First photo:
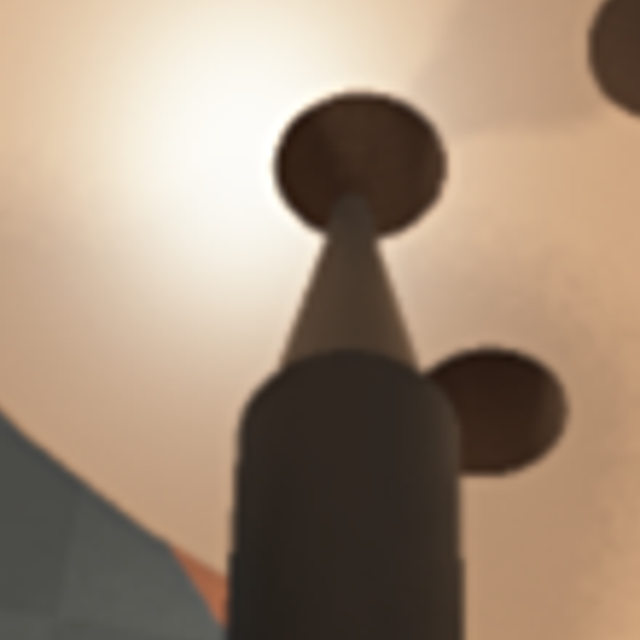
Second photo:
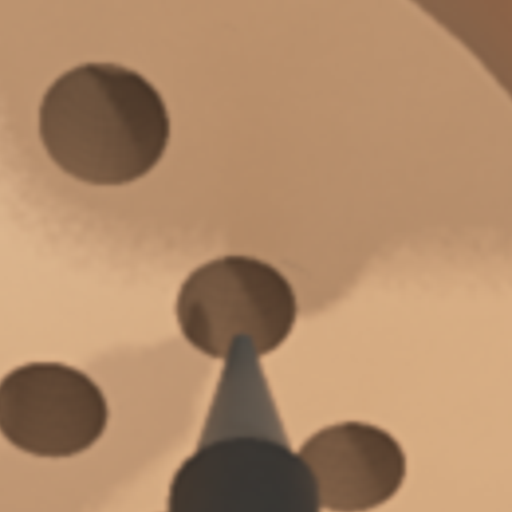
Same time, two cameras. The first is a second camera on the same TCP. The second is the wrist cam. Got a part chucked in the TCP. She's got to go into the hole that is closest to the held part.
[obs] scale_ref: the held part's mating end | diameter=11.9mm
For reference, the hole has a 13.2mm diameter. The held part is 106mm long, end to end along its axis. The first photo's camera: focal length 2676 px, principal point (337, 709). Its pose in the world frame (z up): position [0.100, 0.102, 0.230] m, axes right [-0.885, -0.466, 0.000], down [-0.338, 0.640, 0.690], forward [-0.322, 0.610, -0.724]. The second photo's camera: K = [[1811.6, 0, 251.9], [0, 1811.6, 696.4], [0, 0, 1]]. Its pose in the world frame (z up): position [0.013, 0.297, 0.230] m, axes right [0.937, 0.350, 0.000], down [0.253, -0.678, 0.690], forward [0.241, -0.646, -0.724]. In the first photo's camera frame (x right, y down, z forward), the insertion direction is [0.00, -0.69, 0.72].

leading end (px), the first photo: (351, 208)
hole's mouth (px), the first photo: (359, 168)
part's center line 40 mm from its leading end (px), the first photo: (345, 565)
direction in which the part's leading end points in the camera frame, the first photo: [0.01, -0.69, 0.72]
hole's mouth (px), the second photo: (236, 309)
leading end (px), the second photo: (242, 343)
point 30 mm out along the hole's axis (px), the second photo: (234, 475)
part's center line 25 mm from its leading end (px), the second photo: (244, 484)
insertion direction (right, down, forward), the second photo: [0.00, -0.69, 0.72]
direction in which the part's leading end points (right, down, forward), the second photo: [-0.01, -0.69, 0.72]
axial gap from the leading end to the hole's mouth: 6.1 mm
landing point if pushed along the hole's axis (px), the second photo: (242, 312)
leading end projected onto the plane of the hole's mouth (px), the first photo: (351, 163)
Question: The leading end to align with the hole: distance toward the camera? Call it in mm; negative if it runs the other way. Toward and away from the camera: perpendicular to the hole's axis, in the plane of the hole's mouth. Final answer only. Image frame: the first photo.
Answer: -0.4
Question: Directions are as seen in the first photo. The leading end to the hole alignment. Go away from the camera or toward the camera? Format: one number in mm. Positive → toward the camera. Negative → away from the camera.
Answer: -0.4
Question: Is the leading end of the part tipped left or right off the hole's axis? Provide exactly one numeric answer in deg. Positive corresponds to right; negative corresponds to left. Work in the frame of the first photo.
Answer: 0.7
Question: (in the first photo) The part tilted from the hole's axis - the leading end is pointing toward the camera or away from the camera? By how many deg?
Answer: away, 0.1°
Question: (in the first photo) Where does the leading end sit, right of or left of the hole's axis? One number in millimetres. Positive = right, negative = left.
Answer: -0.6
